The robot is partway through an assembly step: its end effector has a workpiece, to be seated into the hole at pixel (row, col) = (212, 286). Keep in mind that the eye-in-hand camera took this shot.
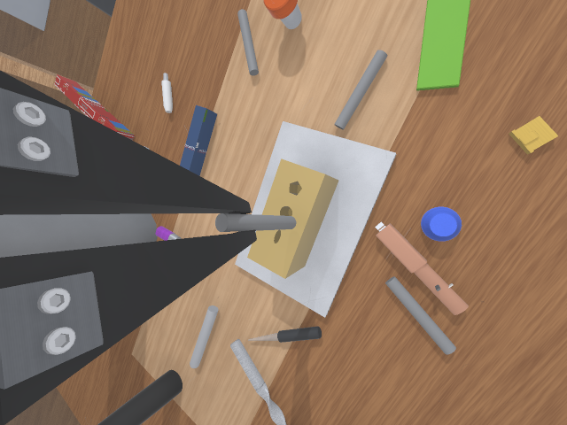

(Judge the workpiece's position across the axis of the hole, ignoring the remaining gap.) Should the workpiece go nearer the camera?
No
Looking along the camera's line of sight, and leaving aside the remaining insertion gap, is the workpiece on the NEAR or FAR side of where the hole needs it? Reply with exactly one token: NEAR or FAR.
NEAR
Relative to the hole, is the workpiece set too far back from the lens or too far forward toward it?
Too far forward toward the lens, 7.1 mm.
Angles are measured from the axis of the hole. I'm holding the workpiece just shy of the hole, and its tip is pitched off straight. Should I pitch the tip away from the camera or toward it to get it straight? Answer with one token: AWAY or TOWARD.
AWAY
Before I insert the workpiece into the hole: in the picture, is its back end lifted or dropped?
Lifted
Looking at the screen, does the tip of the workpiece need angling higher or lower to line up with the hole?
Higher
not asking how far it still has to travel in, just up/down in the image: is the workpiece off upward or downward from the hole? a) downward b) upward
a
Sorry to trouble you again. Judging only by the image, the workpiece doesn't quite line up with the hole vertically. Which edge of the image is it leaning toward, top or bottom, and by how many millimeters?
Bottom, 7.9 mm
